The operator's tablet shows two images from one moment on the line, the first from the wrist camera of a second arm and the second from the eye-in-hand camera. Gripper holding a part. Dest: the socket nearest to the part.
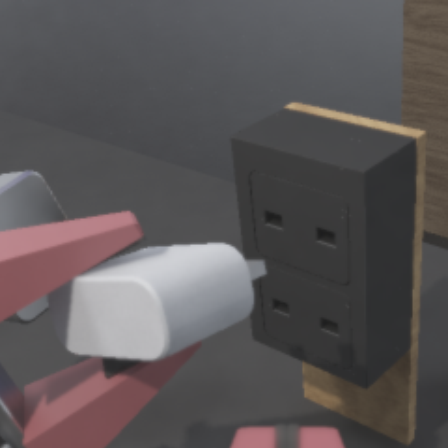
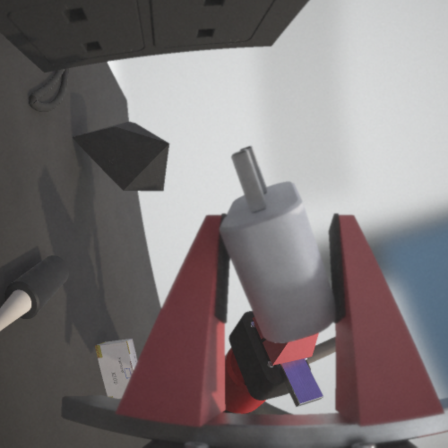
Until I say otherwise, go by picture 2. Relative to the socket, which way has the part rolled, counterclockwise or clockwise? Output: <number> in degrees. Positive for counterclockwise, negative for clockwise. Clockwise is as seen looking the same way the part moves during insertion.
17

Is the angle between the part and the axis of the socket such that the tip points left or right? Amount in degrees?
left, 11 degrees

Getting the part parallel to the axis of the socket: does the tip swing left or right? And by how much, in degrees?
right, 11 degrees

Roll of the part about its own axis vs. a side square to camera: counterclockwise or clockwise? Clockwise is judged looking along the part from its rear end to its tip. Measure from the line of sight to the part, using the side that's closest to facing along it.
counterclockwise

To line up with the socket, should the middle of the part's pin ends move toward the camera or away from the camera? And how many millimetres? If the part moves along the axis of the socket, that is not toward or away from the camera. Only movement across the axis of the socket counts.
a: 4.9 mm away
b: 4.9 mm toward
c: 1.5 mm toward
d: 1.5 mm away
b

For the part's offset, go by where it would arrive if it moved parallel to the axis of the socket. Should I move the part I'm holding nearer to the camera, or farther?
I should move it nearer.

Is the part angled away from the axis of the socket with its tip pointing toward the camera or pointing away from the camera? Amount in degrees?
toward, 4 degrees
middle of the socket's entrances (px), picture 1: (299, 228)
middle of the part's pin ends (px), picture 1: (229, 267)
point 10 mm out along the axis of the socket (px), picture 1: (279, 241)
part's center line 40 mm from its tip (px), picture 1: (129, 308)
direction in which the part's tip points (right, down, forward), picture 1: [0.60, -0.33, 0.73]
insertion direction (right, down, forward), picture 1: [0.63, -0.49, 0.61]
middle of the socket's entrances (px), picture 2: (209, 18)
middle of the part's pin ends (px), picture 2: (242, 149)
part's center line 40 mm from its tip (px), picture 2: (288, 275)
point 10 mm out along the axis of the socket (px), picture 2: (212, 51)
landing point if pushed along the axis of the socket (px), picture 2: (226, 23)
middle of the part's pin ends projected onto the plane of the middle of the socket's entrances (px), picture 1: (307, 216)
